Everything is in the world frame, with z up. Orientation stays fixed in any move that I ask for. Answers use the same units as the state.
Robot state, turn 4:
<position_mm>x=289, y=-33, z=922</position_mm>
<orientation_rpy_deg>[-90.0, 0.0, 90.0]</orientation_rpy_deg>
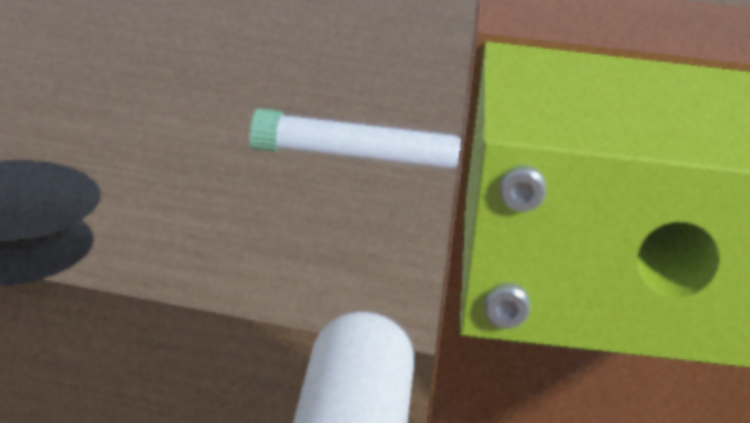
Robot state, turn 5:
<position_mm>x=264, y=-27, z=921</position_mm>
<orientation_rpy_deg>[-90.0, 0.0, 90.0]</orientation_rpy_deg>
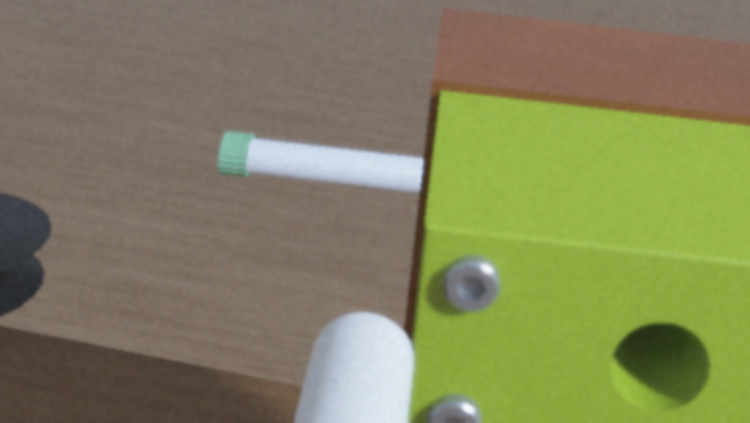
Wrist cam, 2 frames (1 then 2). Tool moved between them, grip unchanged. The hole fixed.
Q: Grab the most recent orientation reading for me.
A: [-90.0, 0.0, 90.0]
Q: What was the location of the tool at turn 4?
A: x=289, y=-33, z=922
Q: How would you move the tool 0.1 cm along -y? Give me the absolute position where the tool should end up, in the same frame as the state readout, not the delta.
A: x=264, y=-28, z=921
